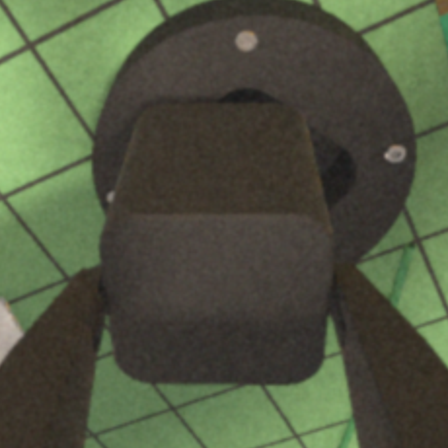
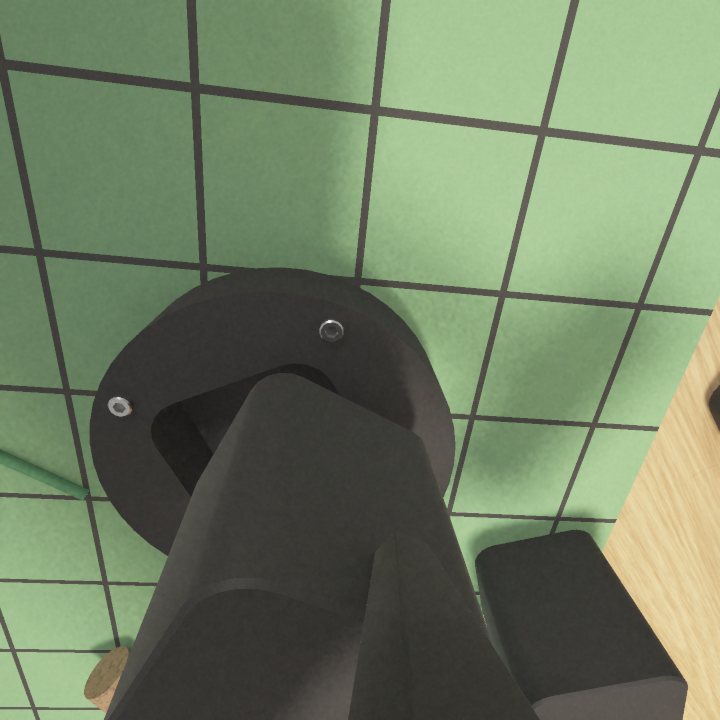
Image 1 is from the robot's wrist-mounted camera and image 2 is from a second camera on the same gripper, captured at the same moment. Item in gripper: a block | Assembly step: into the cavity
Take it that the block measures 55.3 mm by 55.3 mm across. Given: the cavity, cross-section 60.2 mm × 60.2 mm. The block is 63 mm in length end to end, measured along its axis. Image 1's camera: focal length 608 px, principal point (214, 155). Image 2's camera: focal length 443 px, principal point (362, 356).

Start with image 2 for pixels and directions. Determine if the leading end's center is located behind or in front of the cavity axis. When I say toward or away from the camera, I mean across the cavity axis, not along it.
in front
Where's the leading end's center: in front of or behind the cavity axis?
in front
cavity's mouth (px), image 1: (254, 182)
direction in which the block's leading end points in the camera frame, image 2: [-0.07, -0.42, 0.91]
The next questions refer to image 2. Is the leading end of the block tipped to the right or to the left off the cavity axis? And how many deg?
1° left
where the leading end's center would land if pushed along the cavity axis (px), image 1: (221, 158)
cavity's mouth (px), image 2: (268, 461)
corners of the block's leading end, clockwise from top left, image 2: (270, 363), (435, 444), (342, 561), (188, 503)
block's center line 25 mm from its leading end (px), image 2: (307, 541)
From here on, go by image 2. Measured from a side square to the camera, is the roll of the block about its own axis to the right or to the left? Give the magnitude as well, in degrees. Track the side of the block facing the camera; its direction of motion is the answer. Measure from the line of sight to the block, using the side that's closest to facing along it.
27° right
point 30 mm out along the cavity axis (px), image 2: (252, 533)
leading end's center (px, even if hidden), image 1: (221, 177)
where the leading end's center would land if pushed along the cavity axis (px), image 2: (313, 448)
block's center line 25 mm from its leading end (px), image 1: (220, 220)
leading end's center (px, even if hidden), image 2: (310, 474)
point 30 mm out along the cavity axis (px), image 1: (258, 232)
